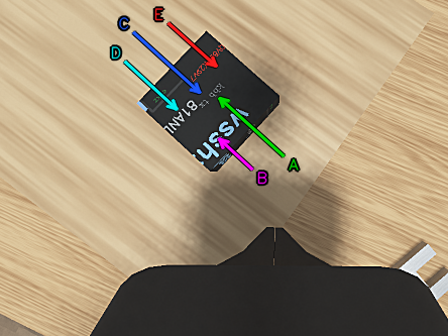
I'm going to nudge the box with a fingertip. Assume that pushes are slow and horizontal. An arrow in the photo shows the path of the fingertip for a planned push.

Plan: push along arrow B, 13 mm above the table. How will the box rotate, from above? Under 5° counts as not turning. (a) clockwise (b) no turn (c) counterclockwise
a
